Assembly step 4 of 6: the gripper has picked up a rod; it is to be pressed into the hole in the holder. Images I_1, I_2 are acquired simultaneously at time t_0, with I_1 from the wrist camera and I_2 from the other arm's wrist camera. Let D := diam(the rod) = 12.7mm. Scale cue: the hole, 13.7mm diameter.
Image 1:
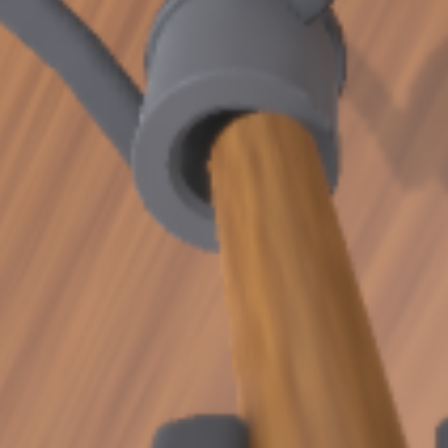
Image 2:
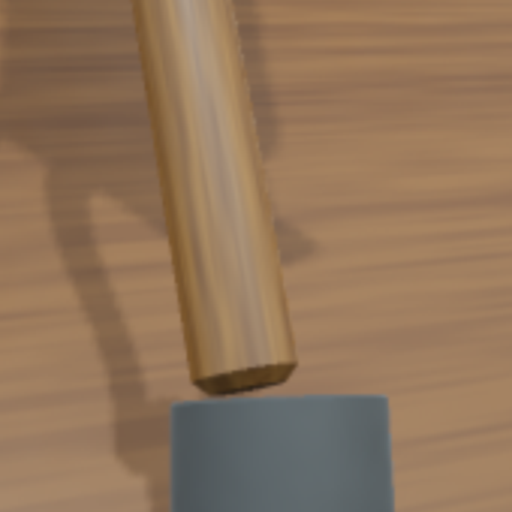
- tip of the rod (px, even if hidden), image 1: (263, 157)
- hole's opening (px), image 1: (235, 165)
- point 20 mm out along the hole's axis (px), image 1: (225, 262)
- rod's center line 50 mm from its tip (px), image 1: (316, 409)
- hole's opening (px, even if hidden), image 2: (279, 398)
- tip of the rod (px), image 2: (247, 389)
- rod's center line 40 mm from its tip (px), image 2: (193, 70)
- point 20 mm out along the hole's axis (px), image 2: (273, 226)
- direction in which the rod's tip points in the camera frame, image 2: [0.18, 0.95, -0.26]
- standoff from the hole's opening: 0.001 m
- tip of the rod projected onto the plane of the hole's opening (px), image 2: (248, 400)
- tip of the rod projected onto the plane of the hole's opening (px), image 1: (263, 151)
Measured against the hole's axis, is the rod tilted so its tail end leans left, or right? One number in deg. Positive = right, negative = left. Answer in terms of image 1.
+6
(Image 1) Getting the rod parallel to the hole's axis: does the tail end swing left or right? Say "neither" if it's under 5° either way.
left
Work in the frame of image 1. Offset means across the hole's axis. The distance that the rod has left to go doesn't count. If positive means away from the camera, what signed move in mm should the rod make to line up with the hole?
+2 mm
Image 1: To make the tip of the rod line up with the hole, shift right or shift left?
left
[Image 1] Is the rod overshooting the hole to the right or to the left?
right
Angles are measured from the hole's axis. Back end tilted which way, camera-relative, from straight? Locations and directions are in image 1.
Toward the camera.
